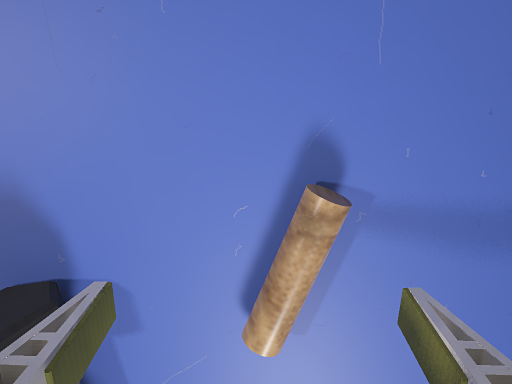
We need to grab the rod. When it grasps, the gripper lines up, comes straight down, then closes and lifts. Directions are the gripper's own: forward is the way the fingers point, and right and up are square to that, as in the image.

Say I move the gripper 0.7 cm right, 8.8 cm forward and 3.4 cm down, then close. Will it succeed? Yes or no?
Yes

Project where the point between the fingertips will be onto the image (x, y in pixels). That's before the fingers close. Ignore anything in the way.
(270, 260)
